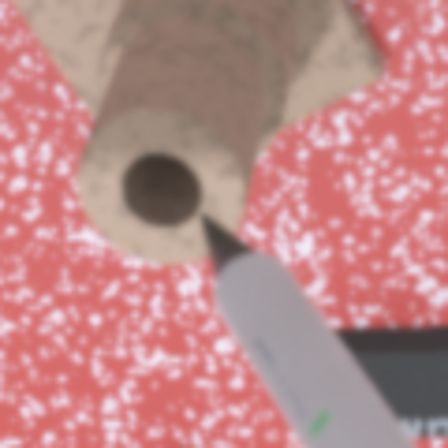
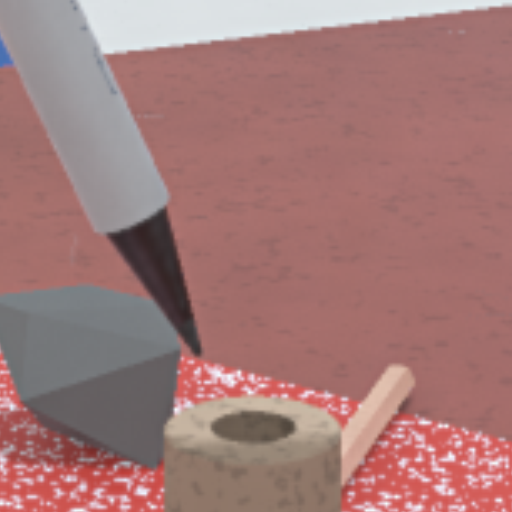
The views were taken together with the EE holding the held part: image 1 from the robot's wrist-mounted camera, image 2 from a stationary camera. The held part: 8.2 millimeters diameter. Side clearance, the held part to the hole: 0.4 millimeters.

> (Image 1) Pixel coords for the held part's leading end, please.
(203, 216)
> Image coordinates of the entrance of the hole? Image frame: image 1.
(161, 191)
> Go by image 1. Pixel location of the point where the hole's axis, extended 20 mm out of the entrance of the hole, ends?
(134, 282)
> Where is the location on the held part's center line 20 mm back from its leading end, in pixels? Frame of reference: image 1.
(265, 308)
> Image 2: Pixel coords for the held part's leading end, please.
(199, 354)
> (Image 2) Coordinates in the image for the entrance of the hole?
(253, 426)
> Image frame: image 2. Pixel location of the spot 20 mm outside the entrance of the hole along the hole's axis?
(254, 240)
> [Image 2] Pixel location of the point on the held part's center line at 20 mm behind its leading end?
(116, 180)
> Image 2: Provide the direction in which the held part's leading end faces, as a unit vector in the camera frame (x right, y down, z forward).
[0.38, 0.86, 0.33]
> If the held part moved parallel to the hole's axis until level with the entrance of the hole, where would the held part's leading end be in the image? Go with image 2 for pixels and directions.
(199, 434)
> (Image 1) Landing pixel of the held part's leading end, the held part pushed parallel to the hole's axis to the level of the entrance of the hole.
(213, 179)
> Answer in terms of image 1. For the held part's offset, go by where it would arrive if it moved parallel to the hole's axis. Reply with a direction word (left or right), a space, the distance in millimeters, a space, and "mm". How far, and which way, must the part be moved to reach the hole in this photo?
left 5 mm
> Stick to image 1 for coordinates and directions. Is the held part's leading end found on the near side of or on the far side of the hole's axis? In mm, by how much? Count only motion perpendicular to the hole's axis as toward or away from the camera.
3 mm to the near side
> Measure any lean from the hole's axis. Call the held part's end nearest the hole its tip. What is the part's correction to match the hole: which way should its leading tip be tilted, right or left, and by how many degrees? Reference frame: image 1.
Right, 23 degrees
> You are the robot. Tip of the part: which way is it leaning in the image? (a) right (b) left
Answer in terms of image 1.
b
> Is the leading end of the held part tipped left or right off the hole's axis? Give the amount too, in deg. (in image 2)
24° right
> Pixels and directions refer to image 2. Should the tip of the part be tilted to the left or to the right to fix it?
The tip should be tilted to the left.
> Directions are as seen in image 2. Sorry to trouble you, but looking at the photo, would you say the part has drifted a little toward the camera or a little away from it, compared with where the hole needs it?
toward
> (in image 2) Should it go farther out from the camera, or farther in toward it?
Farther out from the camera, 2 mm.
